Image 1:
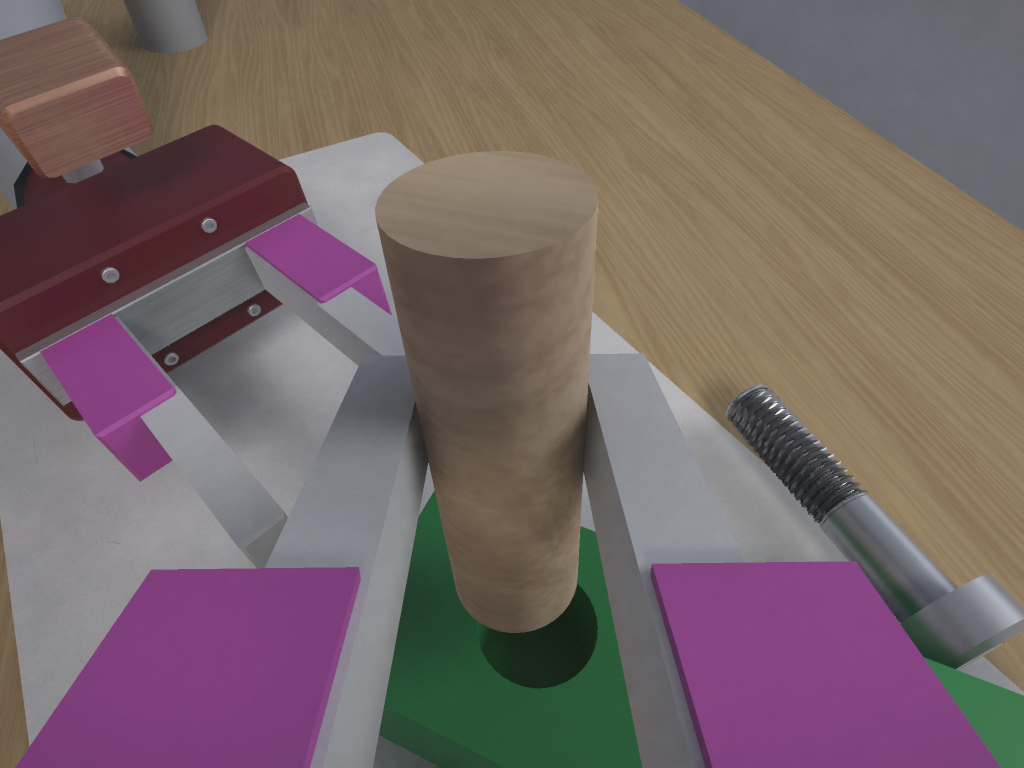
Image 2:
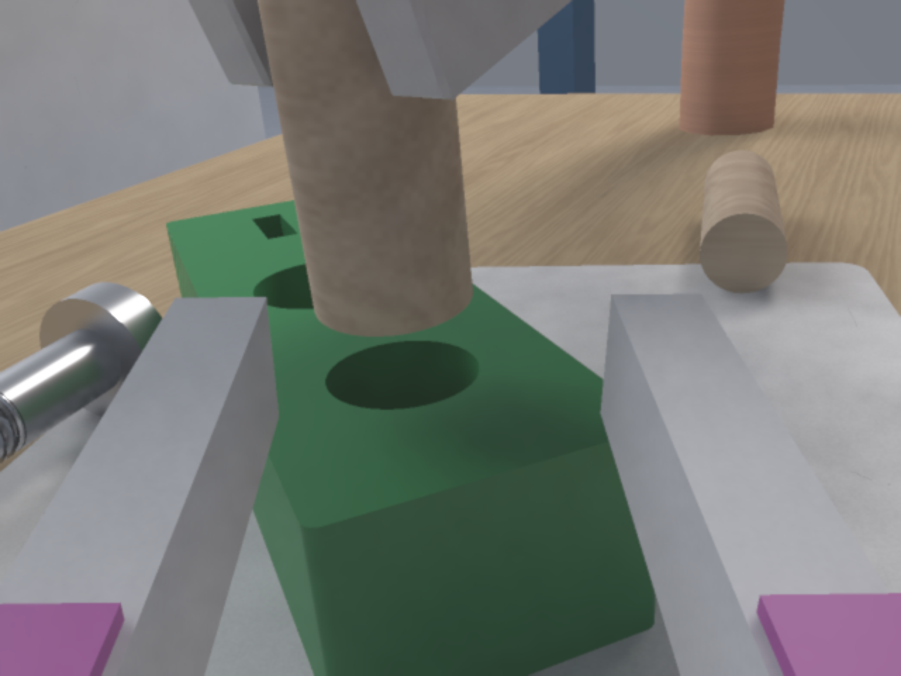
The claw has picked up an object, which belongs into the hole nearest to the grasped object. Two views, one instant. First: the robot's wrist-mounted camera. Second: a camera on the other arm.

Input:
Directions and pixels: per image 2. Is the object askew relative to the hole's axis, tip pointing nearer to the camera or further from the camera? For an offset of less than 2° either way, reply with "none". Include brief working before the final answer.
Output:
Tip at (393, 298)
30 mm back along its center line: (372, 137)
If it were straight, that would be at (375, 133)
The difference has a component of 2.8 px nearer to the camera
At about 1.12 px/mm, that's 2.8 / 1.12 = 2.5 mm
Its back end leans asin(2.5 / 30) = 5° that way, so its tip points further from the camera
Final answer: further

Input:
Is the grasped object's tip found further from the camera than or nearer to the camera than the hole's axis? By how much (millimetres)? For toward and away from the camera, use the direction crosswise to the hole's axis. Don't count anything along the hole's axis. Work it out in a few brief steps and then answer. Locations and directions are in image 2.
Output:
Image 2: tip at (393, 298), hole at (402, 372)
Image 1: tip at (516, 572), hole at (537, 623)
Let g be the gap along the axis, d the offset away from image 2's camera, and s the offset to the right in image 2
s ≈ -0.1 mm
In image 2 it looks 13.7 mm out along the axis: 0.9 g + 0.43 d = 13.7
In image 1 it looks -6.0 mm across the axis (right is positive): 0.83 d - 0.56 s = -6.0
Solving: g = 18.7 mm, d = -7.3 mm
Final answer: 7.3 mm nearer

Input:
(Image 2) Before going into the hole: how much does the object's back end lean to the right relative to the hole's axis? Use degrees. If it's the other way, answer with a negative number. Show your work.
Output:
Tip at (393, 298)
30 mm back along its center line: (372, 137)
If it were straight, that would be at (375, 133)
The difference has a component of 3.9 px to the left
At about 5.95 px/mm, that's 3.9 / 5.95 = 0.7 mm
Its back end leans asin(0.7 / 30) = 1° that way, so its tip points to the right
Final answer: -1
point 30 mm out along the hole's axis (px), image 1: (541, 570)
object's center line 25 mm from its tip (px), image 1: (511, 511)
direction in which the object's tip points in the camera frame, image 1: [0.04, 0.72, 0.69]
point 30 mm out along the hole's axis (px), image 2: (386, 227)
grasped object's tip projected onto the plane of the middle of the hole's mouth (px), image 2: (403, 388)
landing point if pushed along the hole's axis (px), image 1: (515, 605)
